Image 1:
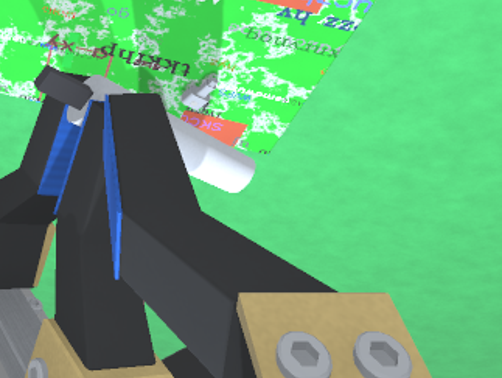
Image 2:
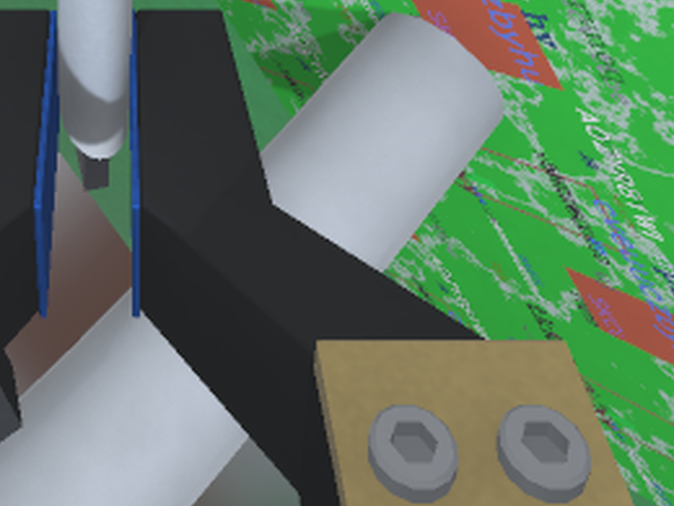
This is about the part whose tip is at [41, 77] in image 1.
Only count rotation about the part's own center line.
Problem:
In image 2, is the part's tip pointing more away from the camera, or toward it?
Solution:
Away
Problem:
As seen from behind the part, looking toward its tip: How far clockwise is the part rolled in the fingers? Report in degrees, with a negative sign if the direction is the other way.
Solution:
-12
